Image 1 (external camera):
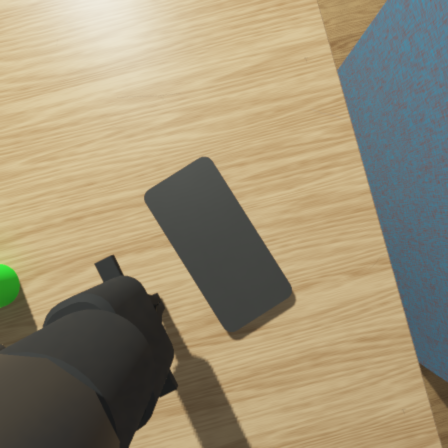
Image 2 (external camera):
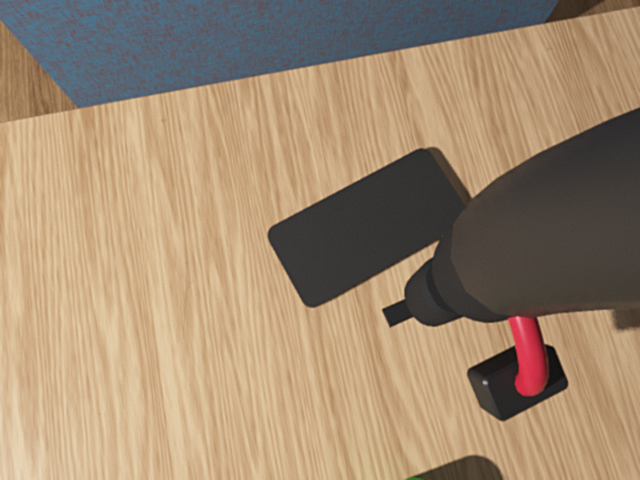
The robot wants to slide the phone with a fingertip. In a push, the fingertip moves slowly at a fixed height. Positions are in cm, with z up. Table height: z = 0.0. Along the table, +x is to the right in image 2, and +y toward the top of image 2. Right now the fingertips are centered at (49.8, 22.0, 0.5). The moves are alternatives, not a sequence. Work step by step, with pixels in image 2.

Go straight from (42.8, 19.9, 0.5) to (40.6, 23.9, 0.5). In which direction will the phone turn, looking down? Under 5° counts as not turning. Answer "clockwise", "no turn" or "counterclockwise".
Center of mass: (368, 225)
Path: (346, 325) to (316, 273)
Looking along the push, its line passes 5.5 cm left of the center of mass.
Pushing on the left turns it clockwise.
Answer: clockwise

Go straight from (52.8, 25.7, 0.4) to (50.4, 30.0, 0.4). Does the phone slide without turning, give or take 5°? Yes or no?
Center of mass: (368, 225)
Path: (471, 252) to (438, 200)
Looking along the push, its line passes 6.0 cm right of the center of mass.
Pushing on the right turns it counterclockwise.
Answer: No

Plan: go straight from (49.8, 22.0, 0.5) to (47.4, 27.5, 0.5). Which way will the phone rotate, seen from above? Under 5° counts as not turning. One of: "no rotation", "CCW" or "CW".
Center of mass: (368, 225)
Path: (436, 298) to (402, 230)
Looking along the push, its line passes 2.3 cm right of the center of mass.
Pushing on the right turns it counterclockwise.
Answer: CCW

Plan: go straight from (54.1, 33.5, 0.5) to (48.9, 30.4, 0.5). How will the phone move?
Center of mass: (368, 225)
Path: (481, 159) to (420, 195)
The line of the push goes through the center of mass.
That leaves almost no lever to turn it.
Answer: It slides along with almost no turn.
